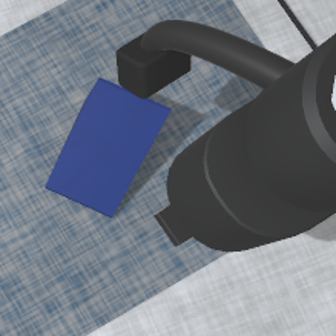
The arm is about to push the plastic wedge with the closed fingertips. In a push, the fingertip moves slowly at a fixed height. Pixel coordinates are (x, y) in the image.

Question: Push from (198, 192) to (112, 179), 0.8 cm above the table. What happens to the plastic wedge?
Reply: It slides, and turns clockwise by about 30° (seen from above).
